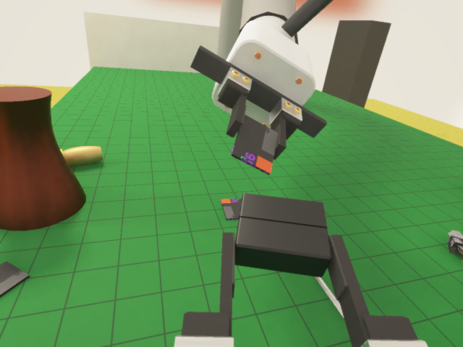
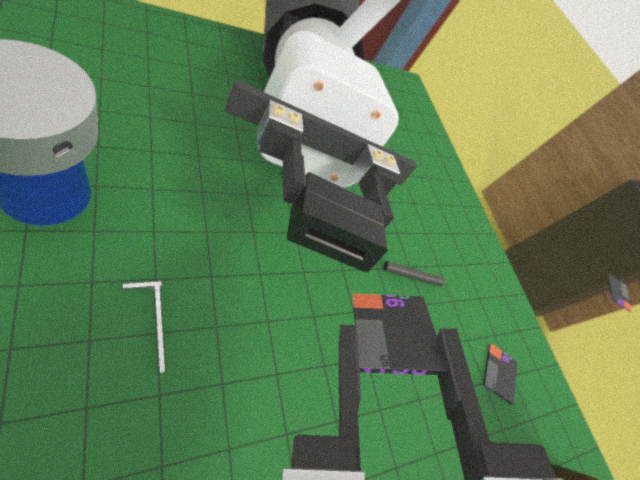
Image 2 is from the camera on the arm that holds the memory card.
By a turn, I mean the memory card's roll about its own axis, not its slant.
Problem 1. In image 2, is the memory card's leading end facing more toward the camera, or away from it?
away
